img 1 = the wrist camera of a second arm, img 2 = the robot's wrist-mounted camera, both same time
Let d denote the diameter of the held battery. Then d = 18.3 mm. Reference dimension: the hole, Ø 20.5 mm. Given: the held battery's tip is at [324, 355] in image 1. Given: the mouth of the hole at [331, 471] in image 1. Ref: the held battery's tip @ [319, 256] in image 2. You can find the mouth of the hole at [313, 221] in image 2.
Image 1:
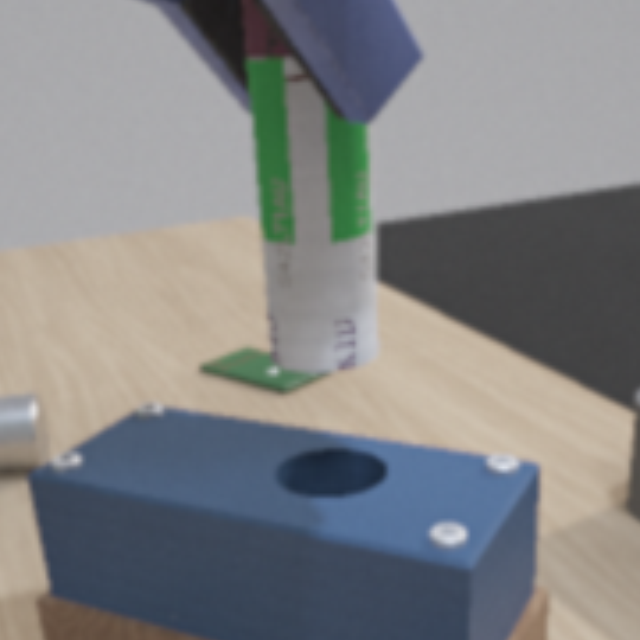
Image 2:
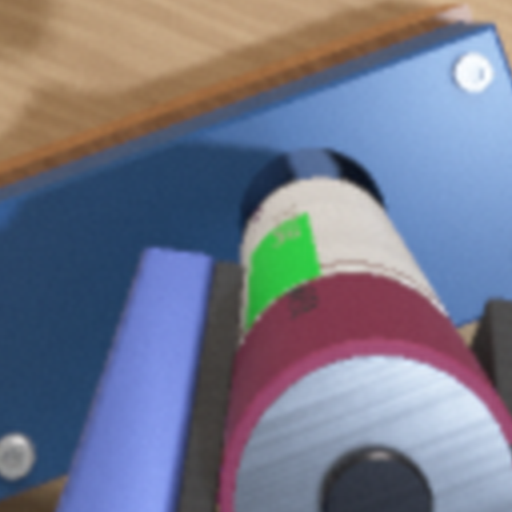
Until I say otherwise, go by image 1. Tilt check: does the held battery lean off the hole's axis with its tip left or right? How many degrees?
0.0°
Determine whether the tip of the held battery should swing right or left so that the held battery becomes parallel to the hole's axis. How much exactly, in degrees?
0.0°
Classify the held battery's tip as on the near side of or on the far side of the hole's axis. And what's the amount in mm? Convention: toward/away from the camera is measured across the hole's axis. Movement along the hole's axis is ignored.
0 mm
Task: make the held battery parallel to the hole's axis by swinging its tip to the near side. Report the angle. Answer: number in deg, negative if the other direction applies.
-0.4
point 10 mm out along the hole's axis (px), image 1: [328, 420]
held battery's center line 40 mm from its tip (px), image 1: [310, 107]
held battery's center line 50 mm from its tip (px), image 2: [355, 408]
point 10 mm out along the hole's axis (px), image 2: [317, 236]
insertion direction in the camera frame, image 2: [-0.04, 0.03, 1.00]
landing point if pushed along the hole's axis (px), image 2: [311, 220]
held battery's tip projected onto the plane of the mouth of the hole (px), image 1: [330, 471]
